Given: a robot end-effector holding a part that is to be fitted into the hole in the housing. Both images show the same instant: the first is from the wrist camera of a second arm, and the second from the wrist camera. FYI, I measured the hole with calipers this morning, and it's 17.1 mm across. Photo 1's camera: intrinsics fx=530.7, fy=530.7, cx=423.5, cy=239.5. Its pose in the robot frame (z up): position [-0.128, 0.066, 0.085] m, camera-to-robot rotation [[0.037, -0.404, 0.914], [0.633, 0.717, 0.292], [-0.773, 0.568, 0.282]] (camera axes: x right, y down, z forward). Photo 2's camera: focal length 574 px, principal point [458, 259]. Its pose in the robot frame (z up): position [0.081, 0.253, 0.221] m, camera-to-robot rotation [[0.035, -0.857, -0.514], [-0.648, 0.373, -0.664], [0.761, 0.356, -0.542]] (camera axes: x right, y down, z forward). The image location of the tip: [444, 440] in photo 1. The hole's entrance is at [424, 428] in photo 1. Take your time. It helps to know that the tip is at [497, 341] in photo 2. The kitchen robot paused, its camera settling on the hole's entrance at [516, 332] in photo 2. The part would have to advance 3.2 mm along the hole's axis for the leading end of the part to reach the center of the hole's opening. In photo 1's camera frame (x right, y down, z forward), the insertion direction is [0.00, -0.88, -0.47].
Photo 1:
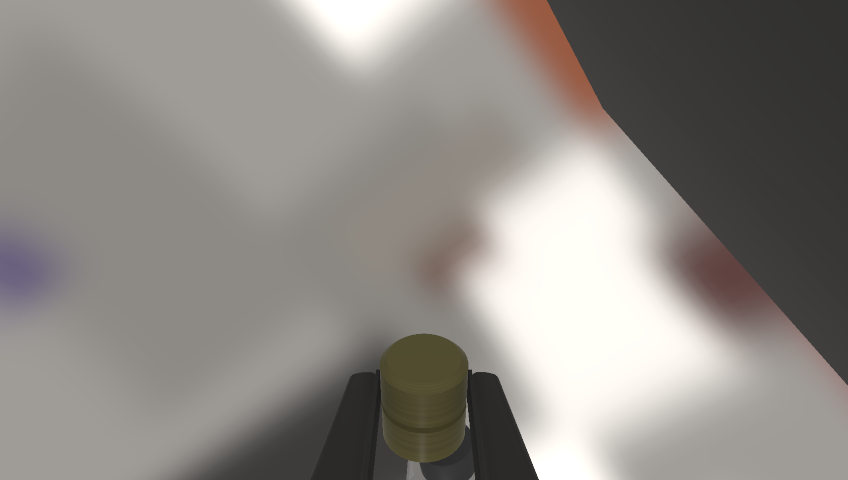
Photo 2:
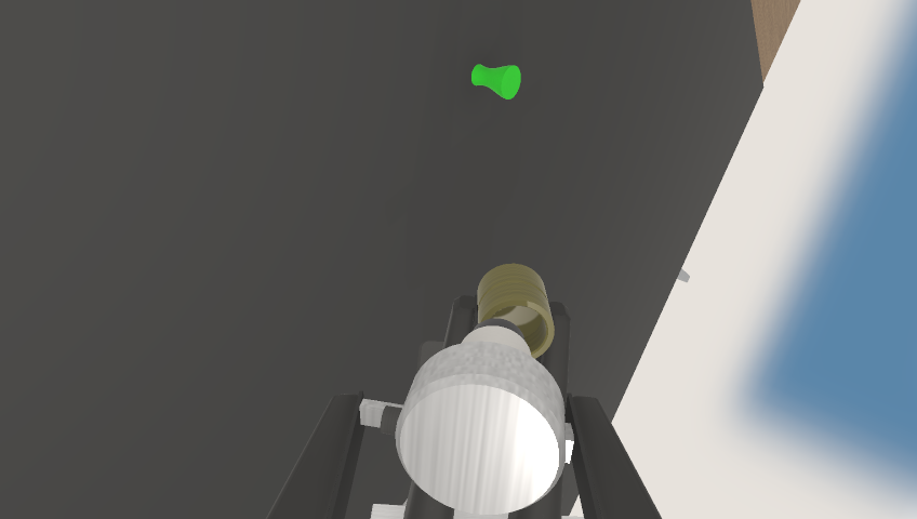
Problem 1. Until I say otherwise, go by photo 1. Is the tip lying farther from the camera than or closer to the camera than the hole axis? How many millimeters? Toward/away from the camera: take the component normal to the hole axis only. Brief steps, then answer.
Tip at [444, 440], hole at [424, 428]
Gap along the axis ≈ 3.2 mm
Pushed straight in, it lands at [444, 432]
Its miss has a component of 3.6 px closer to the camera
Scale that way ≈ 3.01 px/mm
Offset = 3.6 / 3.01 = 1.2 mm
Final answer: Closer, 1.2 mm

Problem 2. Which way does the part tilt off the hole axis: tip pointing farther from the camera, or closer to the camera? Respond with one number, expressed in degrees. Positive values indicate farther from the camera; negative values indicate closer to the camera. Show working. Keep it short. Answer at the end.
Tip at [444, 440]
10 mm back along its center line: [448, 463]
If it were straight, that would be at [443, 466]
The difference has a component of 2.5 px farther from the camera
At about 3.1 px/mm, that's 2.5 / 3.1 = 0.8 mm
Its back end leans asin(0.8 / 10) = 5° that way, so its tip points closer to the camera
Final answer: -5

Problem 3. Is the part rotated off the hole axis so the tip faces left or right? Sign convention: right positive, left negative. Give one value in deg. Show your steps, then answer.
Tip at [444, 440]
10 mm back along its center line: [448, 463]
If it were straight, that would be at [443, 466]
The difference has a component of 5.1 px right
At about 3.67 px/mm, that's 5.1 / 3.67 = 1.4 mm
Its back end leans asin(1.4 / 10) = 8° that way, so its tip points left
Final answer: -8
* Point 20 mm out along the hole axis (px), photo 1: [424, 478]
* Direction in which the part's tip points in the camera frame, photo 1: [-0.14, -0.83, -0.54]
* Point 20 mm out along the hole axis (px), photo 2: [522, 376]
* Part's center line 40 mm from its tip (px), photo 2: [481, 433]
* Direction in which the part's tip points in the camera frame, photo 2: [0.15, -0.36, 0.92]
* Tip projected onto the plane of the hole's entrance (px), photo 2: [497, 335]
